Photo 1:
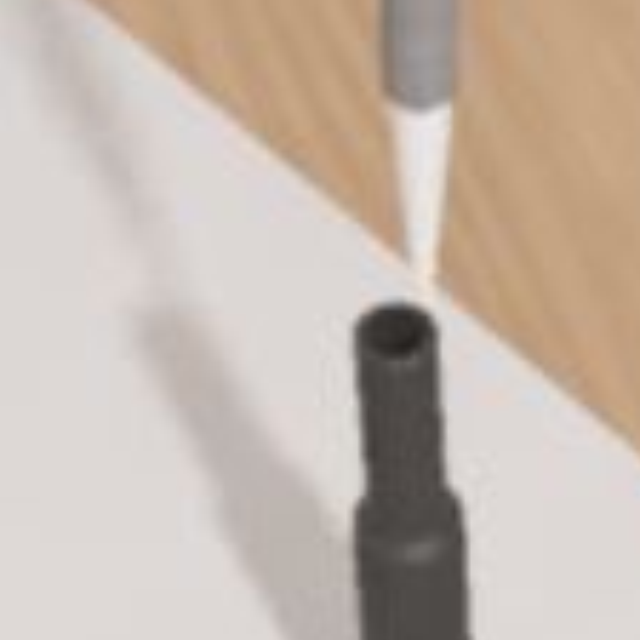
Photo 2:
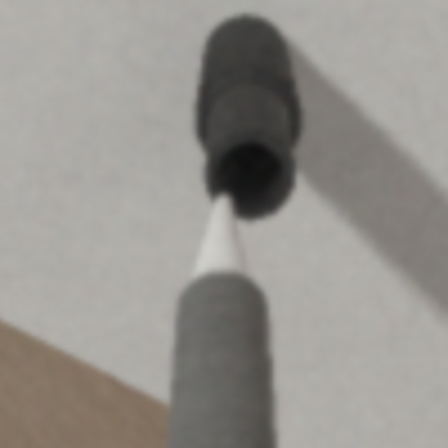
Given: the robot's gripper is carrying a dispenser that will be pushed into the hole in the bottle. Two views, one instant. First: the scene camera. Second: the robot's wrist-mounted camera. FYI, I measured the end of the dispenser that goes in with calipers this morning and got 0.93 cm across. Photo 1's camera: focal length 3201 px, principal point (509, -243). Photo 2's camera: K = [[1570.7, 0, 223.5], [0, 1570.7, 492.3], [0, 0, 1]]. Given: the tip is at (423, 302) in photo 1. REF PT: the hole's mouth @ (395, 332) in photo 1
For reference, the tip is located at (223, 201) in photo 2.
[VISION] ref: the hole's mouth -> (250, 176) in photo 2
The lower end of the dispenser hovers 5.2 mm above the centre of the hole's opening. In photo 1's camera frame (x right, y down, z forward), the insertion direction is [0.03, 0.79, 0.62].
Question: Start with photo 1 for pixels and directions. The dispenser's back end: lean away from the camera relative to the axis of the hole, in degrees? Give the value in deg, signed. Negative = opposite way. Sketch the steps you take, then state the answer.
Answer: If it were straight, the dispenser would be seen about 42° from end-on
It's seen about 48° from end-on
Its back end leans 48 - 42 = 6° away from the camera, so its tip points toward the camera
So: 6
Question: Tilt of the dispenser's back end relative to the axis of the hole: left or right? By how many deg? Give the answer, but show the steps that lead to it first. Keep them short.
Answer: Tip at (423, 302)
50 mm back along its center line: (419, 36)
If it were straight, that would be at (408, 59)
The difference has a component of 12.6 px right
At about 7.08 px/mm, that's 12.6 / 7.08 = 1.8 mm
Its back end leans asin(1.8 / 50) = 2° that way, so its tip points left
So: 2 degrees right
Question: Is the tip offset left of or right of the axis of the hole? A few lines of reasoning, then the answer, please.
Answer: Tip at (423, 302), hole at (395, 332)
Gap along the axis ≈ 5.2 mm
Pushed straight in, it lands at (424, 325)
Its miss has a component of 30.1 px right
Scale that way ≈ 6.62 px/mm
Offset = 30.1 / 6.62 = 4.5 mm
So: right
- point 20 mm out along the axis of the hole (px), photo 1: (388, 240)
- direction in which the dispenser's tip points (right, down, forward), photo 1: [0.00, 0.85, 0.53]
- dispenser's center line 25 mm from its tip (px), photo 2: (223, 265)
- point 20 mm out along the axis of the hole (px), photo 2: (251, 208)
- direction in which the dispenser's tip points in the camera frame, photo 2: [0.00, -0.49, 0.87]
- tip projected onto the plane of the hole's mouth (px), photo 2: (223, 193)
